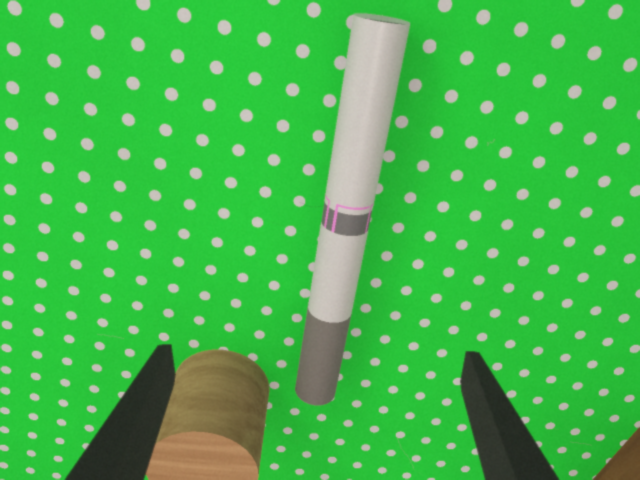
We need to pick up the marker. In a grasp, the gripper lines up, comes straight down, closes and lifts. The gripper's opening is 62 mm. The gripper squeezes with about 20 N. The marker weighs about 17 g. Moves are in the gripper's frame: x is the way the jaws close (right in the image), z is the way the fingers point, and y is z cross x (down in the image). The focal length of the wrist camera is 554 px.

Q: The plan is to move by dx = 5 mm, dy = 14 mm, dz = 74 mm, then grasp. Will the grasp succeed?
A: Yes
